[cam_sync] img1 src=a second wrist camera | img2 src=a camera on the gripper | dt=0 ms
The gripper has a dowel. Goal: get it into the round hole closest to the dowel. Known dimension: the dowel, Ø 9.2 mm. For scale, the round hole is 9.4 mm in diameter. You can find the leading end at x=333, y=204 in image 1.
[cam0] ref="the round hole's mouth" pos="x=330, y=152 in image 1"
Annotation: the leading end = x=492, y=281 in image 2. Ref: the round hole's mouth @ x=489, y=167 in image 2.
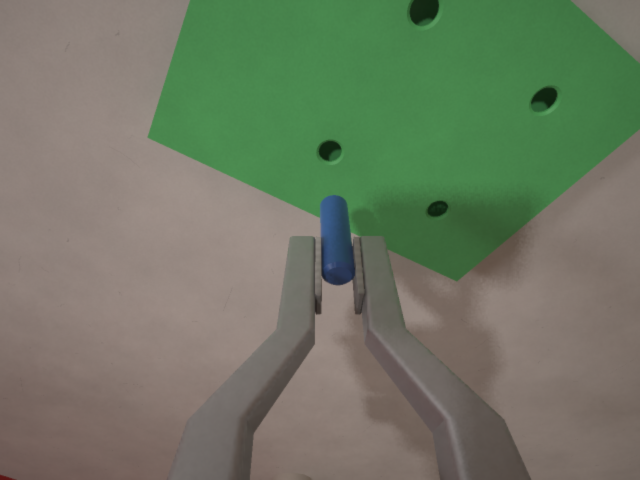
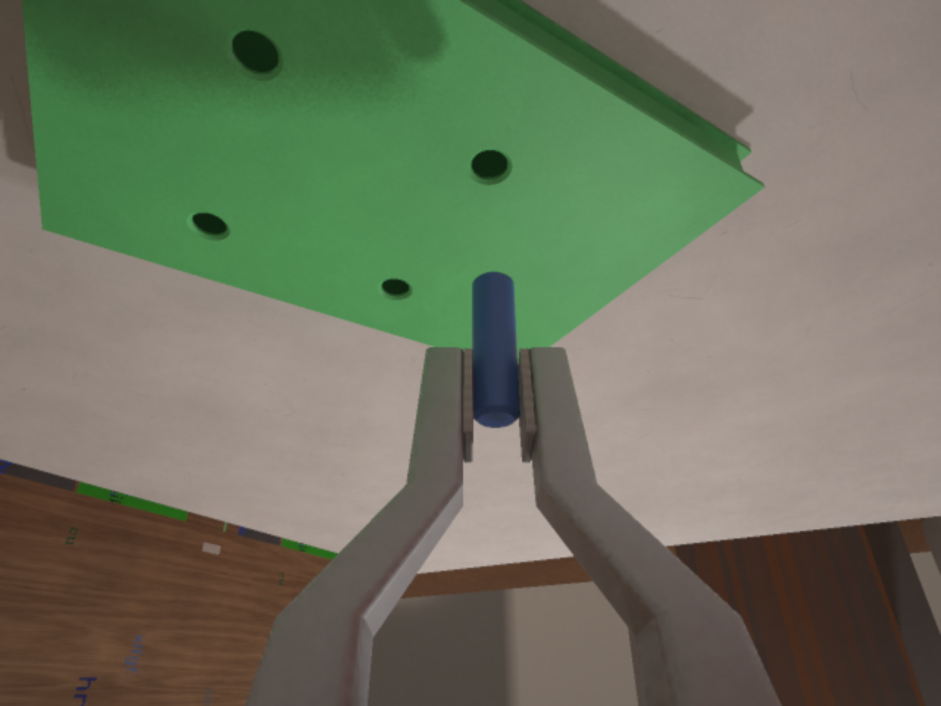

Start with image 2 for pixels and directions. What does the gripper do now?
It's lined up and straight, so guide it straight in.
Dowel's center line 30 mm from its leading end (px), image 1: x=338, y=268
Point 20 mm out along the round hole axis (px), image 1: x=331, y=178
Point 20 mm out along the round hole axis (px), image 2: x=491, y=226
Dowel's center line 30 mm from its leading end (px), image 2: x=495, y=405
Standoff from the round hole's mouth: 36.3 mm
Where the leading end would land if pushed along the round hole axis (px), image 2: x=489, y=167
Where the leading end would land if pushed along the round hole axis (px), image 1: x=330, y=152
